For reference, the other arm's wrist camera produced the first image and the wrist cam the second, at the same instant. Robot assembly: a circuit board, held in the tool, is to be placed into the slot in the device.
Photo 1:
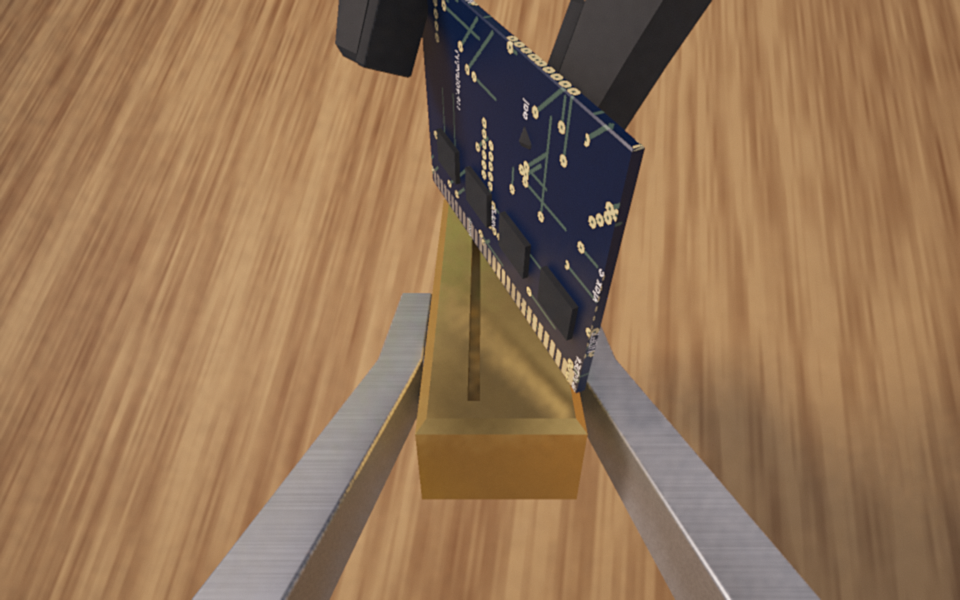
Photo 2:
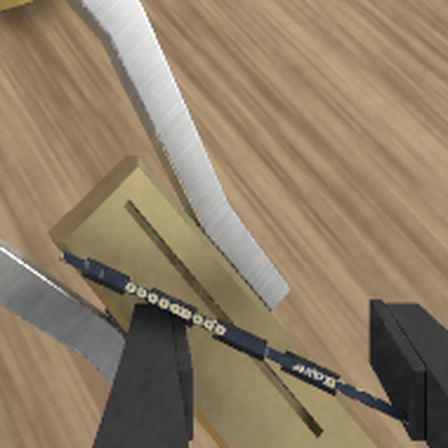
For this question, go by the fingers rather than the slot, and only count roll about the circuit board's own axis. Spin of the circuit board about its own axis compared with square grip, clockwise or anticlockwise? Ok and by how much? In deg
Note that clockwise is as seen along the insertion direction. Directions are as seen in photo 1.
Clockwise, 23 degrees
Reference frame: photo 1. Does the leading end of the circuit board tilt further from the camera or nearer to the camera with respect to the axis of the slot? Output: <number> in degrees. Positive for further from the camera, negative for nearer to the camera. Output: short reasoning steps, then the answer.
If it were straight, the circuit board would be seen about 58° from end-on
It's seen about 46° from end-on
Its rear end leans 58 - 46 = 12° nearer to the camera, so its leading end points further from the camera
Answer: 12
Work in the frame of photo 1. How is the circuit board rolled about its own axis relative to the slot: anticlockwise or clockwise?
Anticlockwise
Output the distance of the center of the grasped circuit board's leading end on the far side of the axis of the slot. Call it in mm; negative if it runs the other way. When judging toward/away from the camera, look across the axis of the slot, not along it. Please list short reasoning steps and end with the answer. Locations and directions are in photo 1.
Photo 1: leading end at (495, 267), slot at (475, 289)
Photo 2: leading end at (206, 323), slot at (220, 315)
Let g be the gap along the axis, d the offset away from photo 1's camera, and s the offset to the right in photo 1
s ≈ 4.0 mm
In photo 1 it looks 4.2 mm out along the axis: 0.82 g + 0.57 d - 0.01 s = 4.2
In photo 2 it looks -1.7 mm out along the axis: 0.32 g + 0.92 d - 0.22 s = -1.7
Solving: g = 7.6 mm, d = -3.5 mm
Answer: -3.5
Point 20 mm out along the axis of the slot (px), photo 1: (474, 199)
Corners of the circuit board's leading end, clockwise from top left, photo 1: (434, 183), (441, 181), (581, 385), (572, 389)
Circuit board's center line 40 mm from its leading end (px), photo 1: (501, 58)
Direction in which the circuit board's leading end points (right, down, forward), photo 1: [0.00, 0.67, 0.75]
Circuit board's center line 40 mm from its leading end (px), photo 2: (234, 336)
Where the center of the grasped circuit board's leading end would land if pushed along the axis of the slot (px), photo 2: (197, 316)
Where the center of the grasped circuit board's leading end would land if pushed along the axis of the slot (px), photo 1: (495, 300)
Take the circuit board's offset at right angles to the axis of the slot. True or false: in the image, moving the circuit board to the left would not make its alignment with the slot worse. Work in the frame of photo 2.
False
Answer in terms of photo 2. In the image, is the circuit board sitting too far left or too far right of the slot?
Left
